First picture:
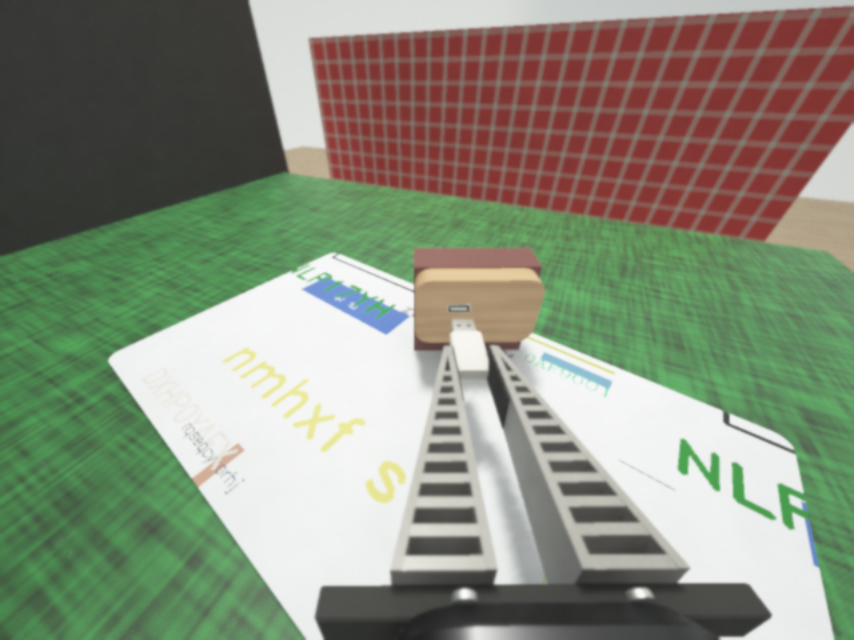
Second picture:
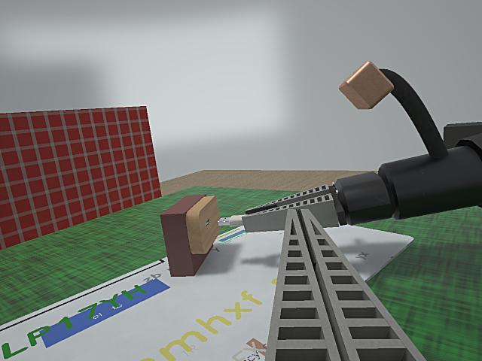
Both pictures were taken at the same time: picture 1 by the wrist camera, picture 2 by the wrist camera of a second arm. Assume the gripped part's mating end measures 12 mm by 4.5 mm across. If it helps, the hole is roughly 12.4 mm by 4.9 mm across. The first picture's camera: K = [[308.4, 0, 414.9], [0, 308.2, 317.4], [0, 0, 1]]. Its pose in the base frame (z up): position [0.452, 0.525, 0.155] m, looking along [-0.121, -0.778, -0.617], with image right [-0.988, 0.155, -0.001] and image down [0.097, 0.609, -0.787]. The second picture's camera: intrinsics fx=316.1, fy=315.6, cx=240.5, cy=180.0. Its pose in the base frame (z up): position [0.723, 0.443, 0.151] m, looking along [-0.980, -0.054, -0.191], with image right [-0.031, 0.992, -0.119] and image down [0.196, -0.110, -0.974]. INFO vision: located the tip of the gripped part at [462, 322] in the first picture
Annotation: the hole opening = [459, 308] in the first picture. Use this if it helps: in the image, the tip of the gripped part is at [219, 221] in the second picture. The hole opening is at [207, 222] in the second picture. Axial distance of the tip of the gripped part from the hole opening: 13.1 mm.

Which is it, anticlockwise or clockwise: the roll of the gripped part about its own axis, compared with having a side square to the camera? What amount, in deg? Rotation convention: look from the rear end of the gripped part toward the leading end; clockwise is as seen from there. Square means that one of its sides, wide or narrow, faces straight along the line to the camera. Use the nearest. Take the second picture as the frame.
Hard to tell from this view: probably between 2° anticlockwise and 42° anticlockwise. I'd look again from closer, or from another side.
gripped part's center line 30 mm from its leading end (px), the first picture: [470, 361]
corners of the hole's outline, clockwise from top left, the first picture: [448, 305], [470, 304], [469, 311], [448, 311]
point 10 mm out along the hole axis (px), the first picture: [461, 319]
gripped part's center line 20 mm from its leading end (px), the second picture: [238, 220]
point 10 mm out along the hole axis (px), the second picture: [216, 222]
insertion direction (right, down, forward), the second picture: [-0.98, 0.08, 0.20]
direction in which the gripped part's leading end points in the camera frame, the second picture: [-0.98, 0.08, 0.19]
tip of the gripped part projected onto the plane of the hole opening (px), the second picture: [207, 222]
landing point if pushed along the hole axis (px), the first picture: [459, 308]
